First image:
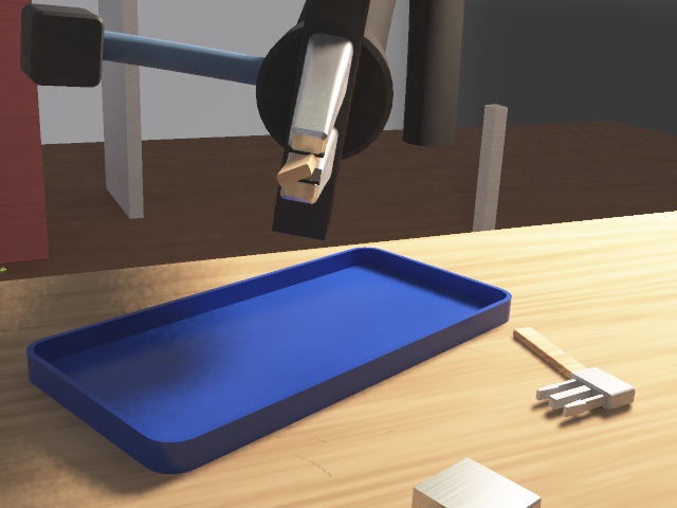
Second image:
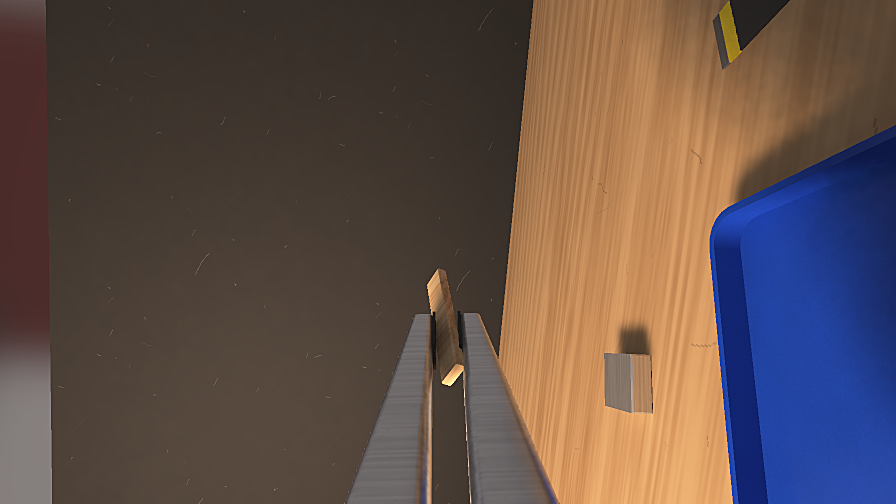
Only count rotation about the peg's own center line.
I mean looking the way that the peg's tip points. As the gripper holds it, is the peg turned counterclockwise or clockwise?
Clockwise

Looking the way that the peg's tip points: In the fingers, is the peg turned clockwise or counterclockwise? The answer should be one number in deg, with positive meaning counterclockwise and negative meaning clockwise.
-31

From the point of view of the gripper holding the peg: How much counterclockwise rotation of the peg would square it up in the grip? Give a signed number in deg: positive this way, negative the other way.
+31
